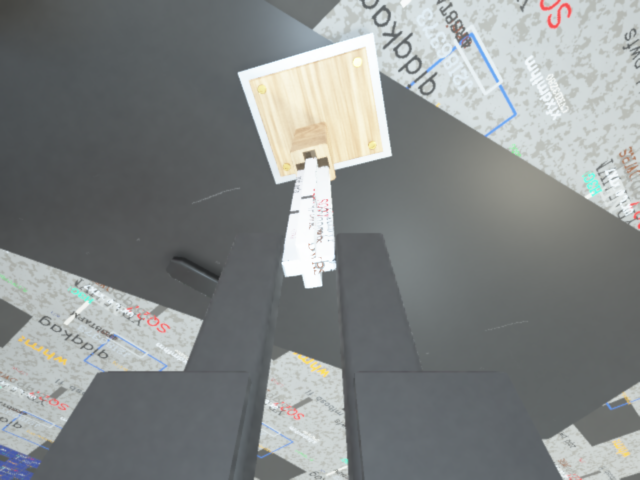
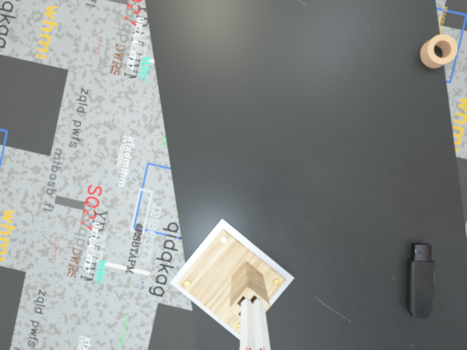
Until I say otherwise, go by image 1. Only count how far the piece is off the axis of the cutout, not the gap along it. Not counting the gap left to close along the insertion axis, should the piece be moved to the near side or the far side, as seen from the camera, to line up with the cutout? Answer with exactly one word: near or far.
near
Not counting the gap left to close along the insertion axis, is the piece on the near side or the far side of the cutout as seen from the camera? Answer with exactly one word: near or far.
far
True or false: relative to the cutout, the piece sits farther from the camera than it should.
True
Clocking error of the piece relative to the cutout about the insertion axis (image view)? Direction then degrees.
CW 5 deg
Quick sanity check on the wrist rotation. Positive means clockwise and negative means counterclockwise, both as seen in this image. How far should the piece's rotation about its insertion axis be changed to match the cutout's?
-5°
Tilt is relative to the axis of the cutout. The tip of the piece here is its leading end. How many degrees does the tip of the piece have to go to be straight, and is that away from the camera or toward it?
2°, toward the camera
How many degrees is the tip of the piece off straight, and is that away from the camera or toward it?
2°, away from the camera
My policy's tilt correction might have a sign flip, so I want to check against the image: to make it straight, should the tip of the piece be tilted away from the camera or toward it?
The tip should be tilted toward the camera.
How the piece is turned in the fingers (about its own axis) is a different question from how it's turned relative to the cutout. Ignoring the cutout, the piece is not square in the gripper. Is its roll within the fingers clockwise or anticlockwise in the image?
Anticlockwise
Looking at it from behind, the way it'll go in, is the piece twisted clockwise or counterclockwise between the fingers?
counterclockwise
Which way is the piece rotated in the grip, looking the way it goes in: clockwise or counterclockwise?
counterclockwise
